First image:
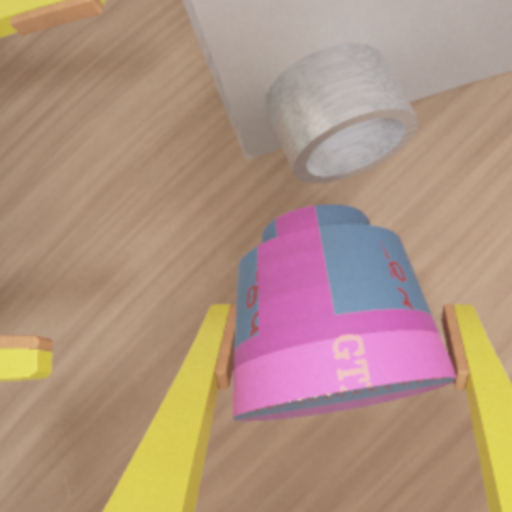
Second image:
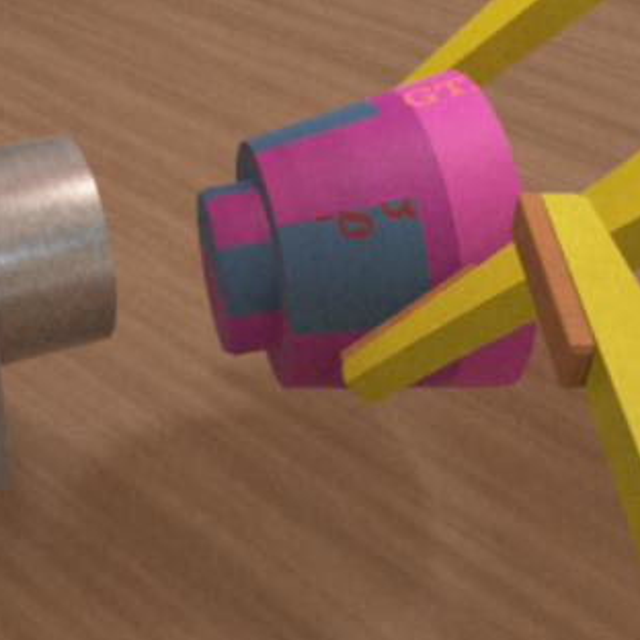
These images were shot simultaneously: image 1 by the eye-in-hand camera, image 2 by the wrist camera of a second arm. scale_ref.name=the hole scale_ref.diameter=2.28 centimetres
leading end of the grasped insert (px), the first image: (314, 227)
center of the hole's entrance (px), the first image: (356, 148)
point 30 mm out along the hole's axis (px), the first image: (413, 274)
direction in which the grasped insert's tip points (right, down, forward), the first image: [-0.17, -0.95, 0.26]
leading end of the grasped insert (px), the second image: (212, 272)
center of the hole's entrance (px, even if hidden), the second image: (82, 236)
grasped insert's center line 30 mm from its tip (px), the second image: (430, 235)
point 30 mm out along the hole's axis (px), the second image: (278, 193)
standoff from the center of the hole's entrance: 13.3 mm
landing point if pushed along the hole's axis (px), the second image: (117, 295)
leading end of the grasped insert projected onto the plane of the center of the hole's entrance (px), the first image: (292, 172)
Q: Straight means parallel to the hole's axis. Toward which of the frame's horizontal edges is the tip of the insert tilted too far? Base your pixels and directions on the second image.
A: Toward the top edge
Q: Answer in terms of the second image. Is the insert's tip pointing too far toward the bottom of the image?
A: No
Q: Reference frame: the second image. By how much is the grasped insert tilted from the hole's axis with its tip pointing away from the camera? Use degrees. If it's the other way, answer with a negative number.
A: 12
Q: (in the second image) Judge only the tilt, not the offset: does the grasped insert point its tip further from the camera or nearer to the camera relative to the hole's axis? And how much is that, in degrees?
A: further, 12°
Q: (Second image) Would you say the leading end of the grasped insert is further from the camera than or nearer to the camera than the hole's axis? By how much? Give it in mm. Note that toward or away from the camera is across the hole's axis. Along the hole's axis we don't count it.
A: nearer, 11.9 mm
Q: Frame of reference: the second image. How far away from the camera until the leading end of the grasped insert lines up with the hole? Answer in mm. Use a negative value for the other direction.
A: 11.9
